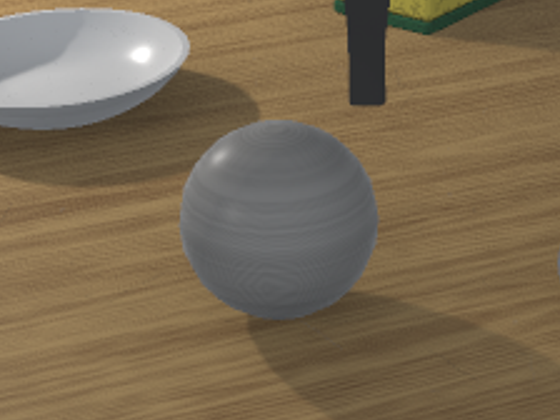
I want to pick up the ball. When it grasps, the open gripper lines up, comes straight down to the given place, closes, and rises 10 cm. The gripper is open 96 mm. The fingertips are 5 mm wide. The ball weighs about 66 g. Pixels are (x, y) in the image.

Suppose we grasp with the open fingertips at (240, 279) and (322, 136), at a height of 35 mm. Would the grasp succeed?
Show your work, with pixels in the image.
Way in: clear.
The fingers overlap it by 25 mm from their tips.
Width at the pads: 57 mm
Once gripped, the pads press on it about 10° from head-on.
Weight: about 66 g
Center of mass: (278, 219), 3 mm horizontally from the middle of where it's gripped
The pads can hold that.
Answer: Yes
